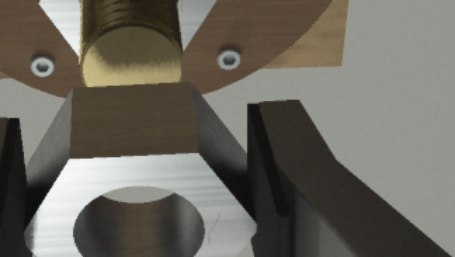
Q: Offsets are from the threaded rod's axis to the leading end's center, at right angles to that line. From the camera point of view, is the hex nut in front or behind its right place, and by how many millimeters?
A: Behind, 2.5 mm

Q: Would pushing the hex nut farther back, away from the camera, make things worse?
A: Yes

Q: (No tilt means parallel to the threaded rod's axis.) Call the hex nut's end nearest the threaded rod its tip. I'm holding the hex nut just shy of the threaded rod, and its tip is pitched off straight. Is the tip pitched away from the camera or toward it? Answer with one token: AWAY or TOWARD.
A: TOWARD
